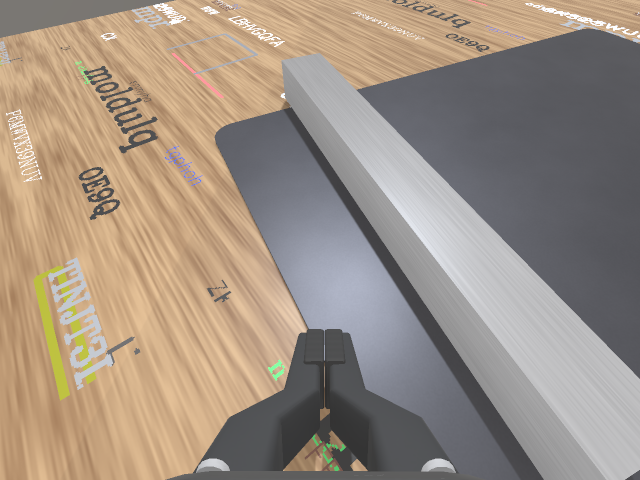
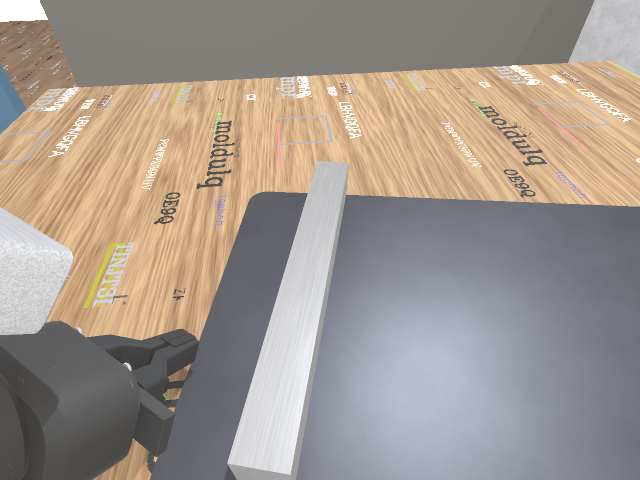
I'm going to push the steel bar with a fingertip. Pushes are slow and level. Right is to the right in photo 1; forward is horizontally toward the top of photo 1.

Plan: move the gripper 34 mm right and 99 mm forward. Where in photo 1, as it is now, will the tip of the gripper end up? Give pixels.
[387, 161]

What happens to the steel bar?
It slides along with almost no turn.

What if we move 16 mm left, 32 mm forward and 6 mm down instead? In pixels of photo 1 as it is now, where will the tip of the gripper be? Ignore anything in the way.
[284, 278]

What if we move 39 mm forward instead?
[323, 256]
